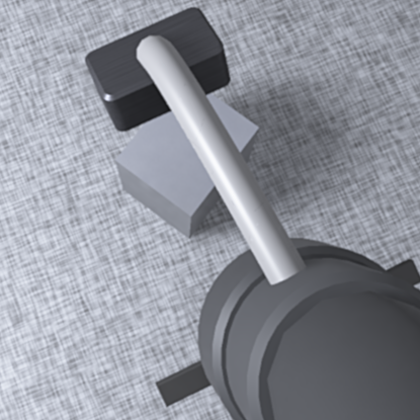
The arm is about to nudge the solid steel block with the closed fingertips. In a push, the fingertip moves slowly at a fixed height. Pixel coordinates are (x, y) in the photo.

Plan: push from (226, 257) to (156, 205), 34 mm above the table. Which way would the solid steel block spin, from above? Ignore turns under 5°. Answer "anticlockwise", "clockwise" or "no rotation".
clockwise
